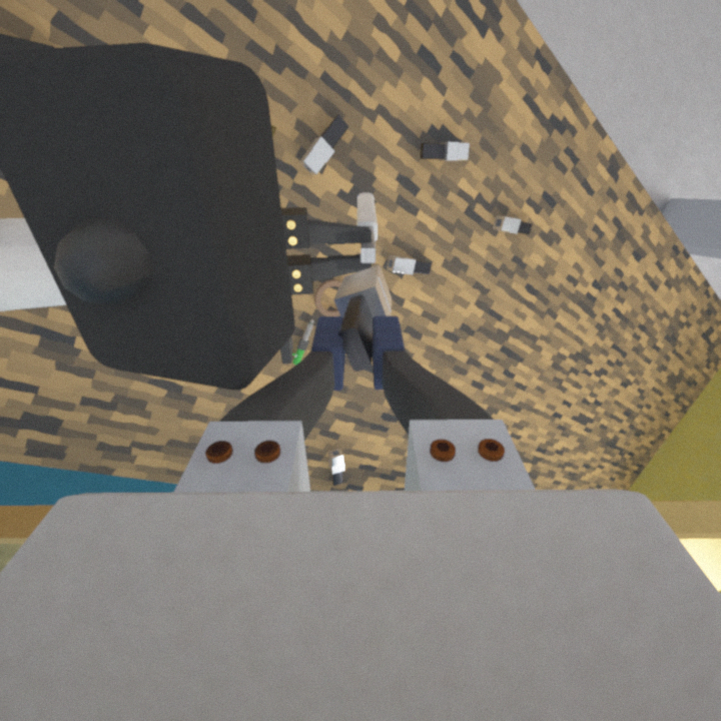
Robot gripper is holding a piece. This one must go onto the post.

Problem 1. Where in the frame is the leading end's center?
(367, 288)
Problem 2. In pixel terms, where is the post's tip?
(368, 255)
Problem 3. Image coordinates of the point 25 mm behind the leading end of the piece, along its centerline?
(362, 312)
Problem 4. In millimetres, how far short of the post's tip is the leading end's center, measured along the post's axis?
53 mm
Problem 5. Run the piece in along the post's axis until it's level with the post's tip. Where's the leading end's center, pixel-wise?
(366, 249)
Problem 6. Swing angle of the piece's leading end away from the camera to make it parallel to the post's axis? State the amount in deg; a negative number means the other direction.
-3
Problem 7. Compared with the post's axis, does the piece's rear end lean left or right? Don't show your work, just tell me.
left
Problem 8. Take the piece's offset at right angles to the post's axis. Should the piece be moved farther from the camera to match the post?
Yes
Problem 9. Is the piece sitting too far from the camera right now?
No
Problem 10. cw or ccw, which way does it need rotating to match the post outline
cw
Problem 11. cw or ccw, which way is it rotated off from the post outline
ccw
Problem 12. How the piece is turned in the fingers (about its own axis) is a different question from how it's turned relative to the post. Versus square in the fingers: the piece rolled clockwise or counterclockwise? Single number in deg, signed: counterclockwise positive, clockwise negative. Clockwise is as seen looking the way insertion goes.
20
